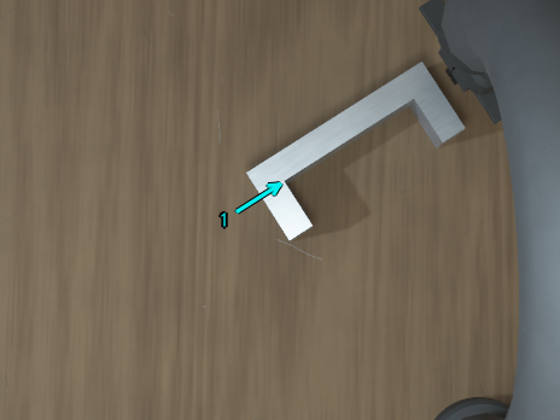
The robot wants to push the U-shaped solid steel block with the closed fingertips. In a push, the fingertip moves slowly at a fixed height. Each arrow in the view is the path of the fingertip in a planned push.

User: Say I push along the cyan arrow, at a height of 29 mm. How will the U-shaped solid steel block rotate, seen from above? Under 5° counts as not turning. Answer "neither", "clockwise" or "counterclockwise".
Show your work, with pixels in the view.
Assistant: The push goes from (237, 211) to (279, 184).
In the view, it goes mostly right.
The center of mass is at (348, 142).
The push's line passes through the center of mass.
Pushing right, through the center of mass, slides it with almost no turn.
Answer: neither
